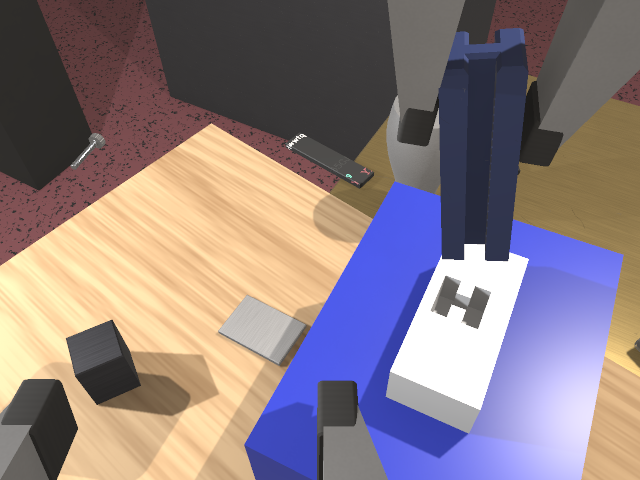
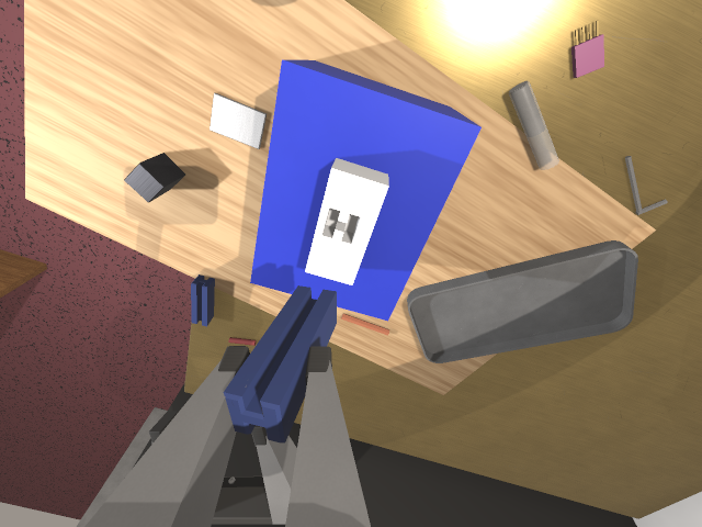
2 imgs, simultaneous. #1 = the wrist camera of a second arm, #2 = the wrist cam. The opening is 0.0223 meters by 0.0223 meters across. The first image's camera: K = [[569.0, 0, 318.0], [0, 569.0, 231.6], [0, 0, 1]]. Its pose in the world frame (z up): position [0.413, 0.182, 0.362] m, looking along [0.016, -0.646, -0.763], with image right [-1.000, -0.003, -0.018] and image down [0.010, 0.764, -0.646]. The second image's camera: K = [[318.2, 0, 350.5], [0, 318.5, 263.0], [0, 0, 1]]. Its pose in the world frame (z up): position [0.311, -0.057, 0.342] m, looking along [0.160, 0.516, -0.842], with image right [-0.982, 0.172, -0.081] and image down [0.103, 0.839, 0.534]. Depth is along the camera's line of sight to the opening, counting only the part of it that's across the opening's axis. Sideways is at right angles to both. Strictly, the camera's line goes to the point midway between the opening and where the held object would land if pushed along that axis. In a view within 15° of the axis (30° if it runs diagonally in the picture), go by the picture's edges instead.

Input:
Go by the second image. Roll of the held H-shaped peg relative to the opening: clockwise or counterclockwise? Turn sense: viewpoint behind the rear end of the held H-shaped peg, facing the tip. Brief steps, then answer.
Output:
Across its tip, its midline runs from (302,300) to (335,306)
Matched to the opening, that would run from (302,297) to (334,309)
So it's rolled about 16° counterclockwise
Answer: counterclockwise
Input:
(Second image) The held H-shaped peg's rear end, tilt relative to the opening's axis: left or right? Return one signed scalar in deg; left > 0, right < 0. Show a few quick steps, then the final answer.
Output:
Tip at (318,303)
50 mm back along its center line: (281,370)
If it were straight, that would be at (299,376)
The difference has a component of 19.0 px left
At about 2.3 px/mm, that's 19.0 / 2.3 = 8.3 mm
Its rear end leans asin(8.3 / 50) = 10° that way, so its tip points right
Answer: 10
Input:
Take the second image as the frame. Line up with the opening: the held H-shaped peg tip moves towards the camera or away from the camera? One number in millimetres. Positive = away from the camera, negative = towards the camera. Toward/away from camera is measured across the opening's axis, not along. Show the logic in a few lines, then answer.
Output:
The second image: tip at (318,303), opening at (340,226)
The first image: tip at (474,239), opening at (461,301)
Let g be the gap along the axis, d the offset away from the second image's camera, and s the offset to the right in the second image
s ≈ -1.7 mm
In the second image it looks 45.3 mm out along the axis: 0.45 g + 0.89 d + 0.01 s = 45.3
In the first image it looks 22.6 mm out along the axis: 0.58 g - 0.82 d - 0.01 s = 22.6
Solving: g = 64.7 mm, d = 18.2 mm
Answer: -18.2
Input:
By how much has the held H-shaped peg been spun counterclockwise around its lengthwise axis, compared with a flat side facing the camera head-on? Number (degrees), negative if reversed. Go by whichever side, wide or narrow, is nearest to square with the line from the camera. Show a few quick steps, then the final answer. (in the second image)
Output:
Across its tip, its midline runs from (302,300) to (335,306)
Square to the camera, that would run from (303,295) to (333,311)
So it's rolled about 25° counterclockwise
Answer: 25
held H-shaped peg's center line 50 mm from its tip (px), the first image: (479,124)
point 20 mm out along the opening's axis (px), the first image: (469,276)
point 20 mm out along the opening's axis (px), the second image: (337,239)
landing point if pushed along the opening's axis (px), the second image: (333,247)
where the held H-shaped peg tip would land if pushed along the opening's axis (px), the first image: (446,331)
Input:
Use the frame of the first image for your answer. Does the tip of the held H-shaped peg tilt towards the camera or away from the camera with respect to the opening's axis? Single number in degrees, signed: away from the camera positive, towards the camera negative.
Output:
-1
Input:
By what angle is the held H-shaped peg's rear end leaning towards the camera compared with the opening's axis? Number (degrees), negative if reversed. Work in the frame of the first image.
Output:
-1
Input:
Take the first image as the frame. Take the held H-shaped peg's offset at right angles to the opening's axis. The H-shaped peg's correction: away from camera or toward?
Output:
Away from the camera.
